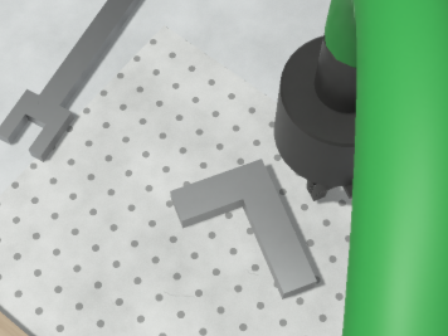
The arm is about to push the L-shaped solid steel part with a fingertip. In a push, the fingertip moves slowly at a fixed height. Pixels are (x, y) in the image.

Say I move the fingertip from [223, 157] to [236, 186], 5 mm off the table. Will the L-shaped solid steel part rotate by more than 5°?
No
